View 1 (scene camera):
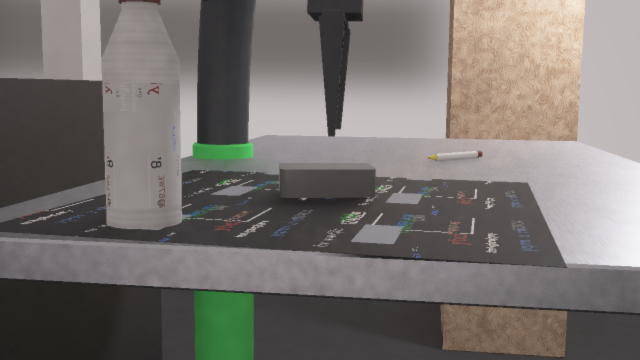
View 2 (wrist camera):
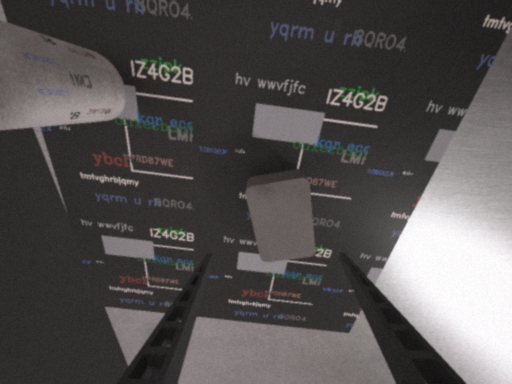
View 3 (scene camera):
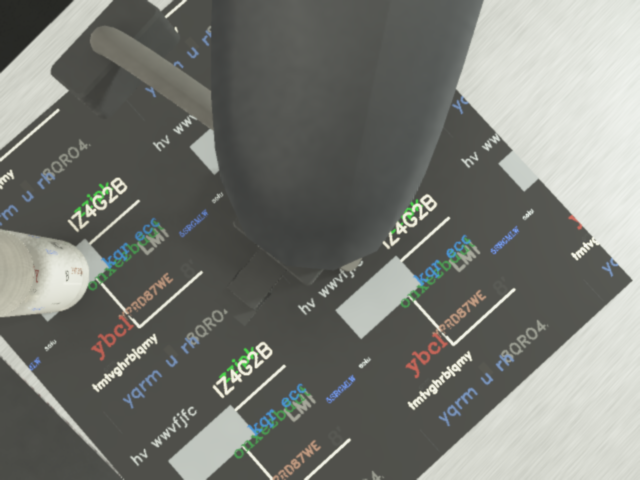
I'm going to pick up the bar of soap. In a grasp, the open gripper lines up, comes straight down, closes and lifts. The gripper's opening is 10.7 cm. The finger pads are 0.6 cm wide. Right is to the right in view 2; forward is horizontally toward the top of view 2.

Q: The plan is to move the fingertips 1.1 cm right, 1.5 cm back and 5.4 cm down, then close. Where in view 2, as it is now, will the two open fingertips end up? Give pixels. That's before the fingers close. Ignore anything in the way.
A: (234, 232) and (328, 232)

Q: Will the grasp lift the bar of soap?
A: Yes.
